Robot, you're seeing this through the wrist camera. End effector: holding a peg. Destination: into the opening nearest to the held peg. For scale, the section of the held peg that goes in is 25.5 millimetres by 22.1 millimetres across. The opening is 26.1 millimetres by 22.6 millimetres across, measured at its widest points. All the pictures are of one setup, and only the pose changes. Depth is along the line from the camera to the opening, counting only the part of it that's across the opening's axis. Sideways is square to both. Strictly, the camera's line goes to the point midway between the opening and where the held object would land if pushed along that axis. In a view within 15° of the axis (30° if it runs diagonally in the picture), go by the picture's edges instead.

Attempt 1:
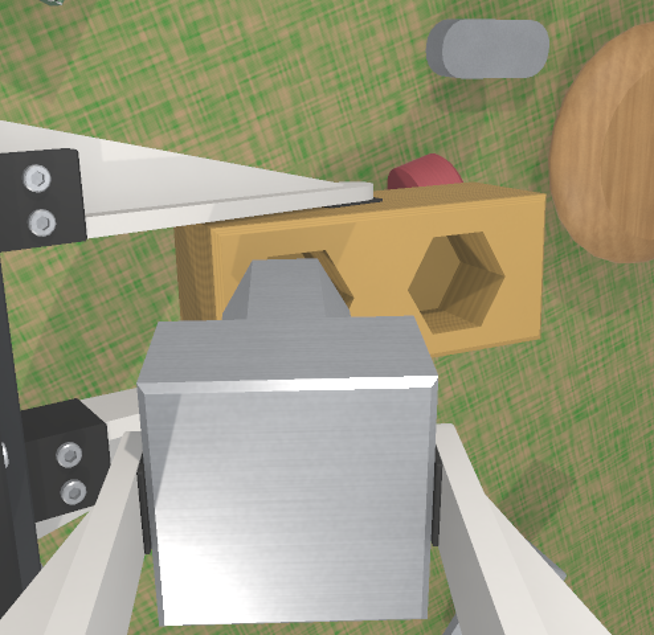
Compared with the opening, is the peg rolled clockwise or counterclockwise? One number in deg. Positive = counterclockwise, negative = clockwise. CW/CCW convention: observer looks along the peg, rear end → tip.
0
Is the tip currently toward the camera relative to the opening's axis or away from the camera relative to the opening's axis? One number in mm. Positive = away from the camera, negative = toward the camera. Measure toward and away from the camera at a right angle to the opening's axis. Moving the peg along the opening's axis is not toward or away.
-6.1
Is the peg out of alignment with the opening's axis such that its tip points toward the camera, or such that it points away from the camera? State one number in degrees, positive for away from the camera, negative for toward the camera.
14

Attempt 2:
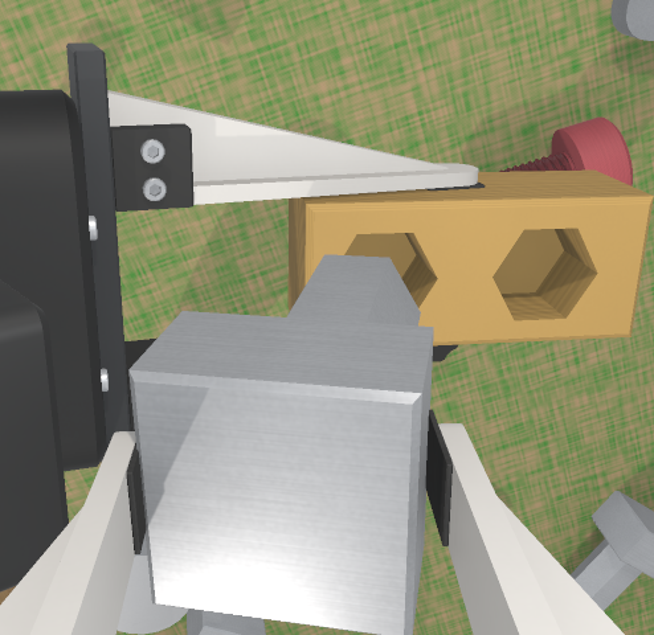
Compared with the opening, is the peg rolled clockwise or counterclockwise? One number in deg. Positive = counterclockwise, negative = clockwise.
2
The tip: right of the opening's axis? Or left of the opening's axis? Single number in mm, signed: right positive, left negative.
-11.8
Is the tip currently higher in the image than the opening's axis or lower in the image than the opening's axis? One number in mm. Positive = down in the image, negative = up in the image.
-3.7
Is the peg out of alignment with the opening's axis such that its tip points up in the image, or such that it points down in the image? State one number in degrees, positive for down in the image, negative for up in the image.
-1

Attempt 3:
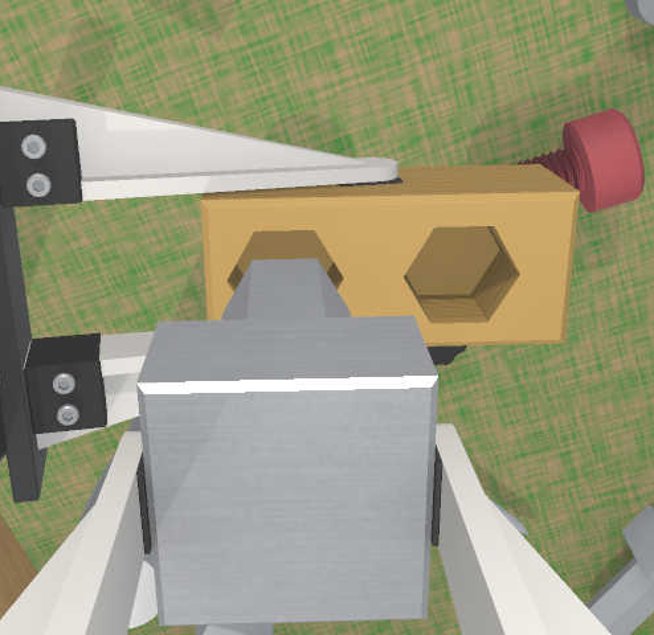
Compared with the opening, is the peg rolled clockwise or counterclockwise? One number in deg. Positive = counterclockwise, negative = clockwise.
0
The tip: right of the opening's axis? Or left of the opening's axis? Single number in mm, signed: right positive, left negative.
0.0
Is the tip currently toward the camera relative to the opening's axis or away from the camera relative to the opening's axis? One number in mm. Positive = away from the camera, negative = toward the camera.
0.0
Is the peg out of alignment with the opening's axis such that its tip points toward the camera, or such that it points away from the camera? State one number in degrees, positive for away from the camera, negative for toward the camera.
0

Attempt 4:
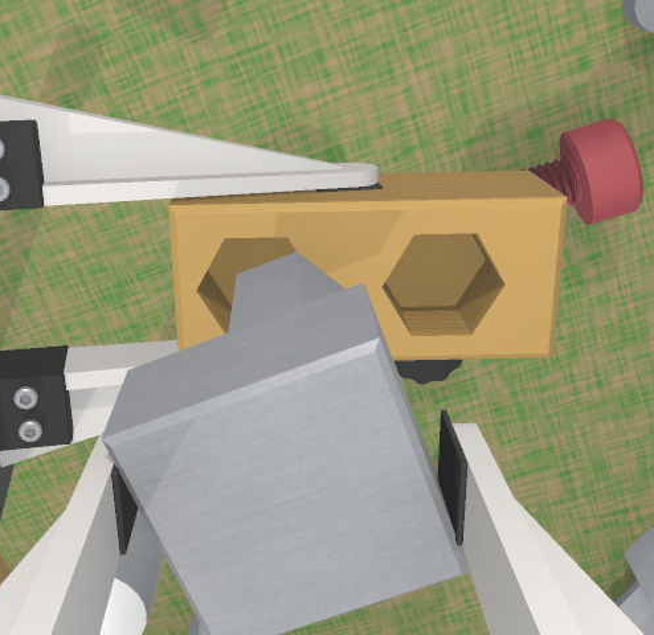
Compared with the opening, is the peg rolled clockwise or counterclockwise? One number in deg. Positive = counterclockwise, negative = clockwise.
20
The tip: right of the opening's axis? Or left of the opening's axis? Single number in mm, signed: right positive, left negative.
6.3
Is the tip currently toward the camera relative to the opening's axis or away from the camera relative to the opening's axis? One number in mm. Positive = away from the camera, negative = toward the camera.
0.9
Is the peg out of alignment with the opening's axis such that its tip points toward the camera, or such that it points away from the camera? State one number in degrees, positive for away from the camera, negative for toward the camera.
-1

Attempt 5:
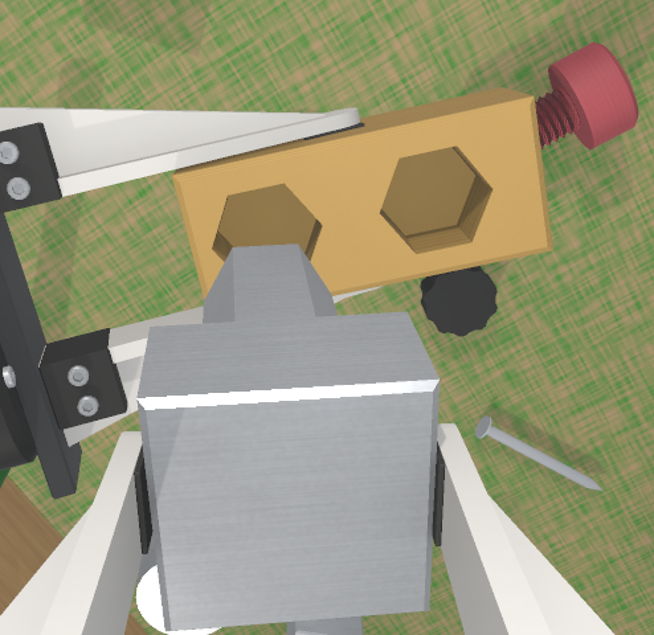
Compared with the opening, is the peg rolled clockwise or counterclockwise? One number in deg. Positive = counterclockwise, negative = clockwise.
-10
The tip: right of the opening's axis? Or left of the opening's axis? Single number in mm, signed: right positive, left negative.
0.8
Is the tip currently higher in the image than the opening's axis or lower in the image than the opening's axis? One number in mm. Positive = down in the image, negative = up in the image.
5.5
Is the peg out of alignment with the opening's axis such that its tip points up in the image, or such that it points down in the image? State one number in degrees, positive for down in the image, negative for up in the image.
-6

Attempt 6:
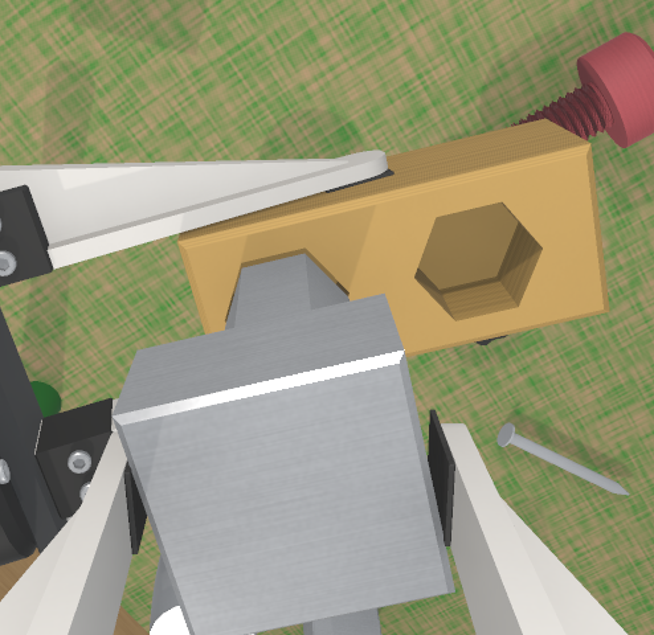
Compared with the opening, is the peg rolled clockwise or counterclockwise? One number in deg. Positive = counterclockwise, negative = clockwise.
0
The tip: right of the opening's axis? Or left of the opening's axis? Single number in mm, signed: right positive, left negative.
0.0
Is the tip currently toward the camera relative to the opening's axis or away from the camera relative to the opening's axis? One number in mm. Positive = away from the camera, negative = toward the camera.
0.2
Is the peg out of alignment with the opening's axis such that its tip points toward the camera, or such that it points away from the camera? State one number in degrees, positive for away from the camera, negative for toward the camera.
1

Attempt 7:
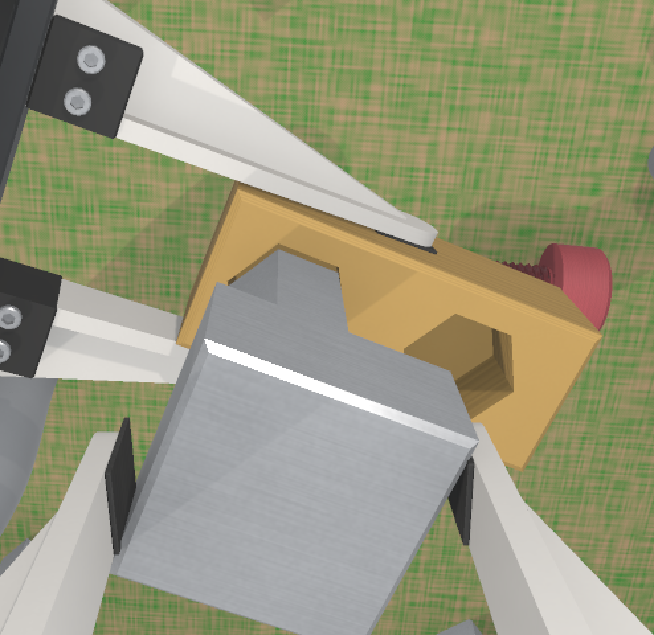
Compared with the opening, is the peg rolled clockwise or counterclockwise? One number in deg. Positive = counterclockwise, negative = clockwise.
0
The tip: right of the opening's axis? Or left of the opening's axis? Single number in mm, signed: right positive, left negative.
-0.1
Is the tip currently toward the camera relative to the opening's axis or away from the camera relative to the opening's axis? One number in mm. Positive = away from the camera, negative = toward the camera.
-0.1
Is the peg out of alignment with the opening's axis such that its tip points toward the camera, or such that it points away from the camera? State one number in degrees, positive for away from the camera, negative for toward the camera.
0

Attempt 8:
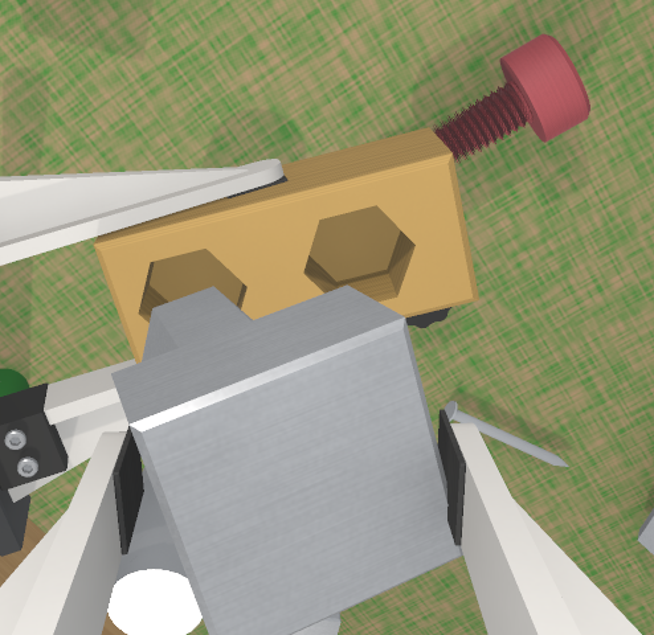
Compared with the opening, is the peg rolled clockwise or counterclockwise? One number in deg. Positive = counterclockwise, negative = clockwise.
1
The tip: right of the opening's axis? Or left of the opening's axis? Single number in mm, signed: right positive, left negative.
3.6
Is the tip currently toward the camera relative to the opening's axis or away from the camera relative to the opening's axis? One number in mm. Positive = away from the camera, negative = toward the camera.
-1.7
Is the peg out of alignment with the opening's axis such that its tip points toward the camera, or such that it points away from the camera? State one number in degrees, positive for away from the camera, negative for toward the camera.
12
